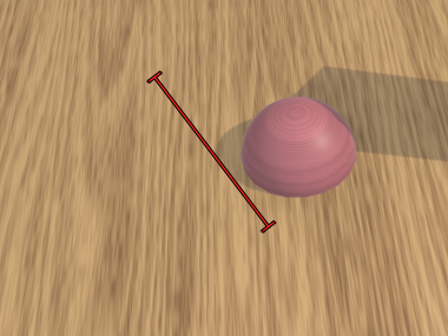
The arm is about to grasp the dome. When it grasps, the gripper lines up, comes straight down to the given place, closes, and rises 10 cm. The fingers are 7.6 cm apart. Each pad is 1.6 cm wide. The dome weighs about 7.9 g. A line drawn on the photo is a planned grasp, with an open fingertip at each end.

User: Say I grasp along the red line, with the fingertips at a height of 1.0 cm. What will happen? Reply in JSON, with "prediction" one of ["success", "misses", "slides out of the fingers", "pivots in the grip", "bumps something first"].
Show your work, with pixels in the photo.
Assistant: Open fingertips: [154, 77] and [268, 226]
Way in: clear.
Between the pads: nothing. They close 0.3 cm to the side of it.
Answer: {"prediction": "misses"}
